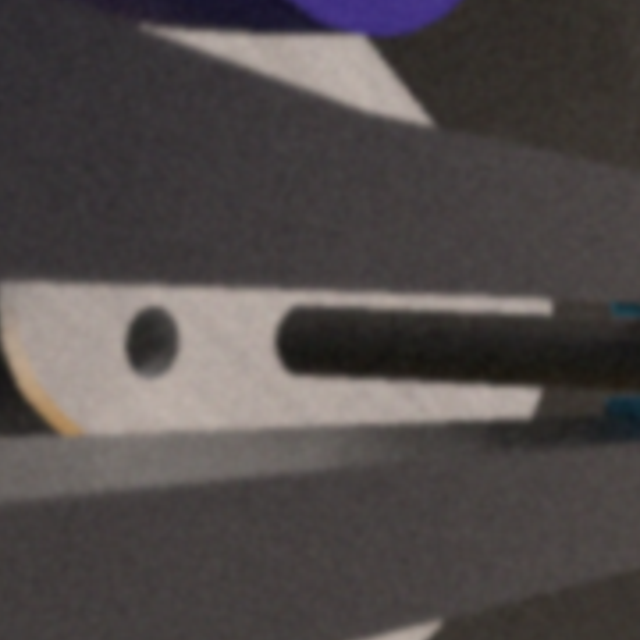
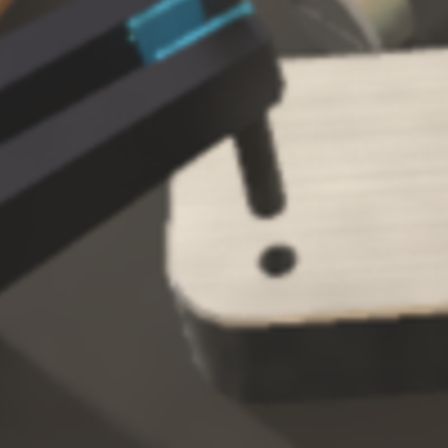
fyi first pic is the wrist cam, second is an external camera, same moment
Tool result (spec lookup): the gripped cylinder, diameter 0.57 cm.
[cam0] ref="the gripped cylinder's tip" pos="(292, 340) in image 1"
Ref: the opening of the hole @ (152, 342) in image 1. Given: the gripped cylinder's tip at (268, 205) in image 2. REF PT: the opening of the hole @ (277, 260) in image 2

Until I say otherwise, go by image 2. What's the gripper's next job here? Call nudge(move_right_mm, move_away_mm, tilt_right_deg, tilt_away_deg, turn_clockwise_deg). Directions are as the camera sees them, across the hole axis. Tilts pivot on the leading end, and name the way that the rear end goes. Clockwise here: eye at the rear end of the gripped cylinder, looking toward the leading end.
nudge(-0.7, -1.3, -1, -2, 0)
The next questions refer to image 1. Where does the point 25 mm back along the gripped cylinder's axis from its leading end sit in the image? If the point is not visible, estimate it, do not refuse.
(575, 352)
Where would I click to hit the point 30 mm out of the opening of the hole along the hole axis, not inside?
(474, 366)
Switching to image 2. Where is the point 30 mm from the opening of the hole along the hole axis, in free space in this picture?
(246, 146)
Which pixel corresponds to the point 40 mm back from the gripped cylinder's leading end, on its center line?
(229, 36)
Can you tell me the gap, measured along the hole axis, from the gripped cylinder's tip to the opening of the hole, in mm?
13 mm
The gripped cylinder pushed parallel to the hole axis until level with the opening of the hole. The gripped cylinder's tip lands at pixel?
(280, 252)
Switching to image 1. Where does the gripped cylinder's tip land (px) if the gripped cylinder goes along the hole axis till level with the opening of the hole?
(163, 330)
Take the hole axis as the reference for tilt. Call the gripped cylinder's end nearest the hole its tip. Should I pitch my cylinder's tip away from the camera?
Yes.
